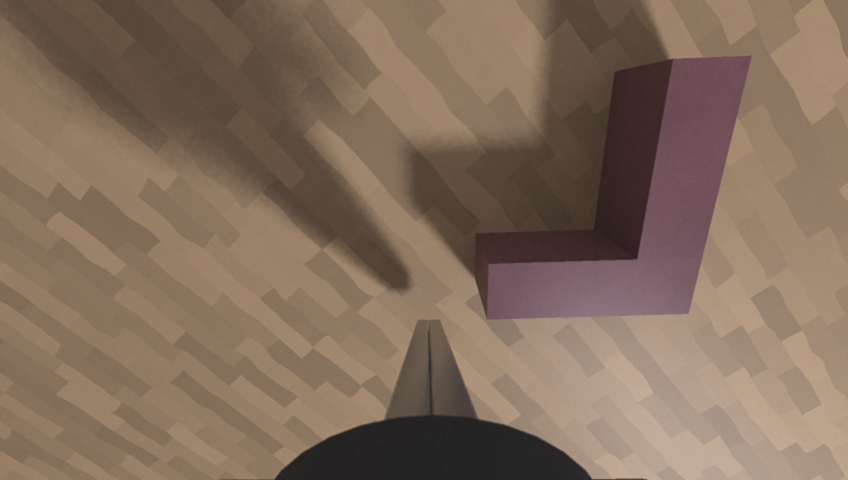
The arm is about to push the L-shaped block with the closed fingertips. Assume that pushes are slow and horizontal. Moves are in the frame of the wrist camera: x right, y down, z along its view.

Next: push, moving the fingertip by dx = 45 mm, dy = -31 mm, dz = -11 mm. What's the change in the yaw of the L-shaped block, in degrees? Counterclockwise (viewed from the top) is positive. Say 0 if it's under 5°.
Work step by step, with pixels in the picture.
The push goes from (428, 328) to (542, 256).
In the picture, it goes mostly right.
The center of mass is at (609, 222). Projected to the push's height, it's at (605, 220).
The push's line passes through the center of mass.
Pushing right, through the center of mass, slides it with almost no turn.
Answer: 0

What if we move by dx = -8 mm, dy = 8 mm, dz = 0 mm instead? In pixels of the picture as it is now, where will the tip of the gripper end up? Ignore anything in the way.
(410, 346)
